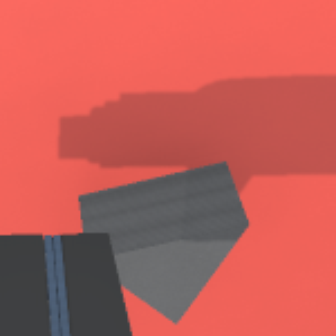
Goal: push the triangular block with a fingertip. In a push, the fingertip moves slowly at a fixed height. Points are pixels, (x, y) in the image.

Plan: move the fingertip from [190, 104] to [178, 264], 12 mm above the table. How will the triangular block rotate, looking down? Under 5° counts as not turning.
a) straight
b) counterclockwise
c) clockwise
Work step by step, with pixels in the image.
In the image, it goes mostly down.
The center of mass is at [162, 237]. Projected to the push's height, it's at [165, 251].
The push's line passes right of the center of mass.
Pushing down, right of the center of mass, turns it clockwise.
Answer: c
